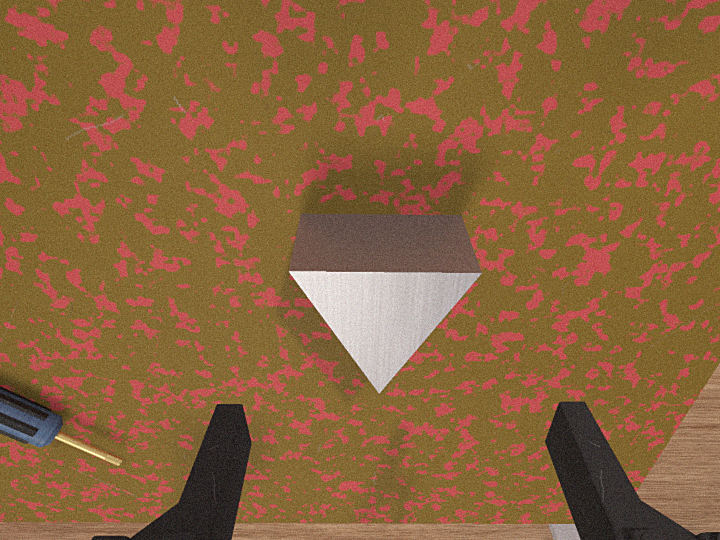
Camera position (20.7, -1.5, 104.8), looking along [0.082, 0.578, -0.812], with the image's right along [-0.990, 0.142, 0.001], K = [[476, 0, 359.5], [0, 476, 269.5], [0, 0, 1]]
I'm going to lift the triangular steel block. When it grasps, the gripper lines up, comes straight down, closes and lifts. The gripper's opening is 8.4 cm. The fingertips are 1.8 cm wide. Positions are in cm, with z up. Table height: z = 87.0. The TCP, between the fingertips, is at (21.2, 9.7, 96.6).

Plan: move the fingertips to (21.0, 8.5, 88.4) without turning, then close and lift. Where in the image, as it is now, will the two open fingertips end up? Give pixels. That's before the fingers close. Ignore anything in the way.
(282, 234) and (491, 232)

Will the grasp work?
Yes.

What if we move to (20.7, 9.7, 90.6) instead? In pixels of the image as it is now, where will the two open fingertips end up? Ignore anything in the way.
(290, 289) and (512, 287)

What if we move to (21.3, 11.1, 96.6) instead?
(255, 453) and (541, 451)
